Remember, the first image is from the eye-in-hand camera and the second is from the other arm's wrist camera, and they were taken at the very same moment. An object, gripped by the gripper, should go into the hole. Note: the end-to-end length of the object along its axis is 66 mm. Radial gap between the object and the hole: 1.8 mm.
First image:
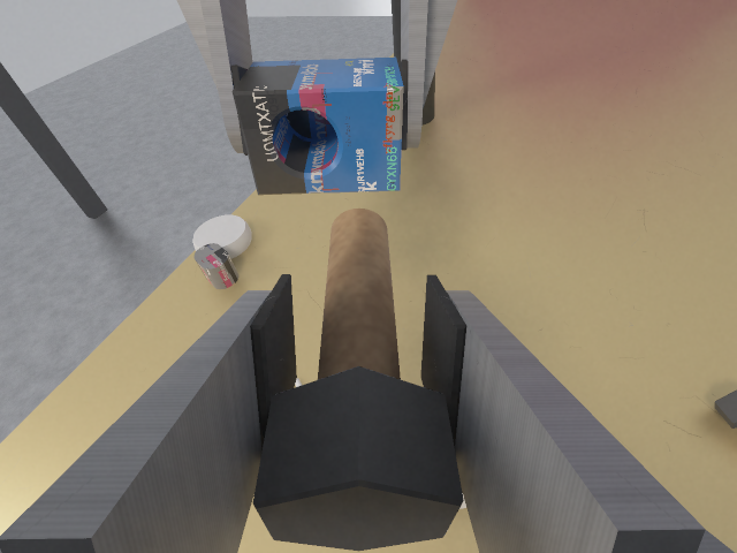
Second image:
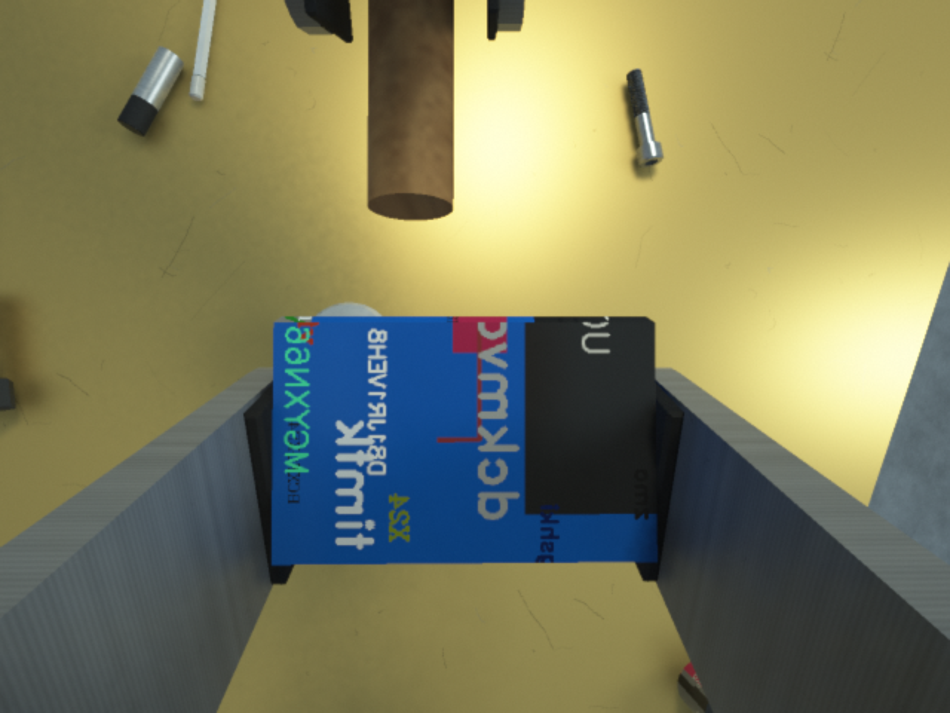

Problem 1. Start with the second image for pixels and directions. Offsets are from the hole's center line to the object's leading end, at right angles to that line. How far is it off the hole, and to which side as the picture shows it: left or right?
13.9 mm to the left
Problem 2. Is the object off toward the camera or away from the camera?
away from the camera
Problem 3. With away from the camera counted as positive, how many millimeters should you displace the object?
-14.6 mm
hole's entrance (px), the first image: [305, 145]
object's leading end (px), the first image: [359, 232]
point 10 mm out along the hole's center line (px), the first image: [301, 162]
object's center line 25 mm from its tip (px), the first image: [359, 302]
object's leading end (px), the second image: [411, 208]
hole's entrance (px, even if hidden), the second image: [500, 326]
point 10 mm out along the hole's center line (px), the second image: [500, 256]
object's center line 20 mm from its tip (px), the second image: [411, 92]
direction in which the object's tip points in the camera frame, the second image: [0.00, 1.00, -0.02]
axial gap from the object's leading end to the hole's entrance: 21.4 mm
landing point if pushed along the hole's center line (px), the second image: [410, 333]
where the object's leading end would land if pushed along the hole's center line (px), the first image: [359, 189]
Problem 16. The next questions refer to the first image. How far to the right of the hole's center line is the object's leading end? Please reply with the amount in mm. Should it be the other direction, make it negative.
16.6
